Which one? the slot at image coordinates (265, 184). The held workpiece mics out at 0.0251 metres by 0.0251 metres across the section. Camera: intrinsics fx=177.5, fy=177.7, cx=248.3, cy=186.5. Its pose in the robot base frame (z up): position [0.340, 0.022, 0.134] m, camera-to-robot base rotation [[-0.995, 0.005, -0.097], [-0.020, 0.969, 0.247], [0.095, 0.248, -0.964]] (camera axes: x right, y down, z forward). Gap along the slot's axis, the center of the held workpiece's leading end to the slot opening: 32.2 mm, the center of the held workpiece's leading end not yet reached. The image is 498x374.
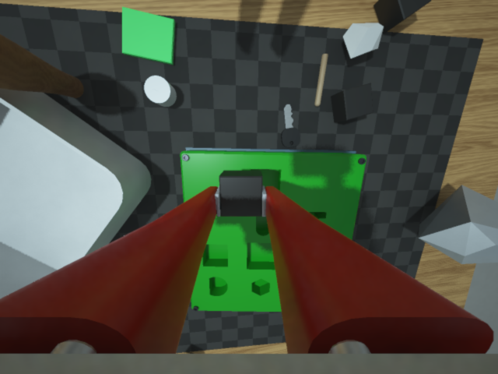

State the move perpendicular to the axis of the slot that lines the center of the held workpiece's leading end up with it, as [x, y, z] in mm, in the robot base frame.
[-19.2, 4.5, 1.8]

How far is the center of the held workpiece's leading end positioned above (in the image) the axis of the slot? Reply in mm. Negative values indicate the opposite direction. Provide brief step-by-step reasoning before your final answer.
Leading end at (242, 187), slot at (265, 184)
Gap along the axis ≈ 32.2 mm
Pushed straight in, it lands at (243, 178)
Its miss has a component of 5.4 px toward the top of the picture
Scale that way ≈ 1.1 px/mm
Offset = 5.4 / 1.1 = 4.9 mm
=> +4.9

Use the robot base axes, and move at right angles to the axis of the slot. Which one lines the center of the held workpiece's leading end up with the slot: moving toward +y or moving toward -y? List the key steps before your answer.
Move to the right ≈ 19.2 mm, along [-1.00, -0.02, 0.10]
Move toward the bottom of the picture ≈ 4.9 mm, along [-0.02, 1.00, 0.00]
y: 19.2 × -0.02 + 4.9 × 1.0 = 4.5 mm
=> +y

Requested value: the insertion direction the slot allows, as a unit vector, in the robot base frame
[-0.10, 0.00, -1.00]
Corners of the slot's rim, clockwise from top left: (250, 168), (281, 169), (279, 198), (250, 198)
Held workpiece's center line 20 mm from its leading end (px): (241, 196)
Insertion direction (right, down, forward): [0.00, -0.25, 0.97]
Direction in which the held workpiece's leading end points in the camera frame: [0.00, -0.25, 0.97]
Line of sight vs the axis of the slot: 14°
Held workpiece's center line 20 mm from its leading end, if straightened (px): (241, 196)
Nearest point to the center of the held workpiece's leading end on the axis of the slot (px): (269, 194)
